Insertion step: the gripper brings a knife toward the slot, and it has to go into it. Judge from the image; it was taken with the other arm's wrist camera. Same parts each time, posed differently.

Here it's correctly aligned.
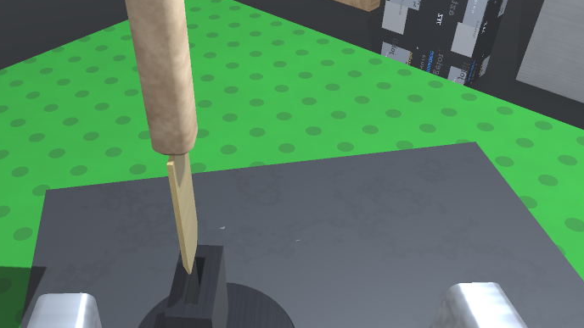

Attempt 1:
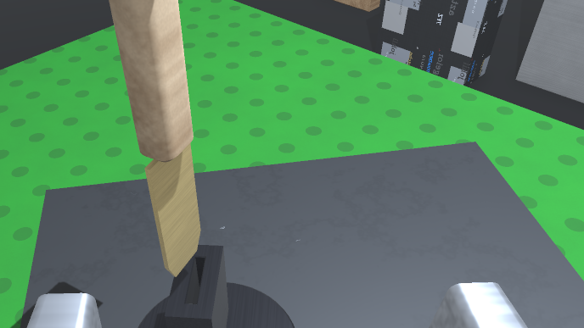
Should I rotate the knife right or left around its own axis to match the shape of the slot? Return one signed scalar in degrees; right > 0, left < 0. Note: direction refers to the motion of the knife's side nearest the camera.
+22.7
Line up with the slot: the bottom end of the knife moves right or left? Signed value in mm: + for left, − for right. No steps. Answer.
-3
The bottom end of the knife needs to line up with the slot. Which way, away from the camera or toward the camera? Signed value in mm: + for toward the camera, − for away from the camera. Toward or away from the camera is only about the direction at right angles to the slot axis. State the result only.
-1
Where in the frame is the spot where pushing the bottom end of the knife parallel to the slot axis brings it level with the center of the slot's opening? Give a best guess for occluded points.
(188, 283)

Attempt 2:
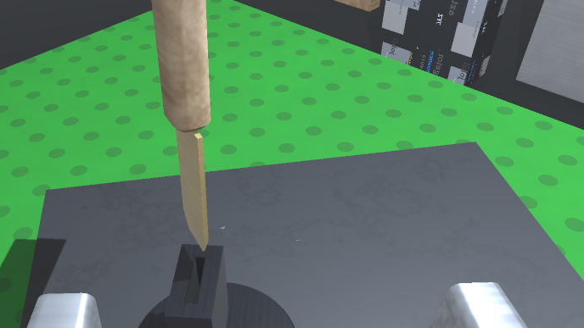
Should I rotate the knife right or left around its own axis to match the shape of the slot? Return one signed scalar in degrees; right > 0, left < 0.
-30.8
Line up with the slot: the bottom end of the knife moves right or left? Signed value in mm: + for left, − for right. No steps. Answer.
+2
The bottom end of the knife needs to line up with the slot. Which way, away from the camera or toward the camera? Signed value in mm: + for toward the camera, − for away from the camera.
+11
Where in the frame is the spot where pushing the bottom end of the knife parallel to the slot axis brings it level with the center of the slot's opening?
(199, 257)
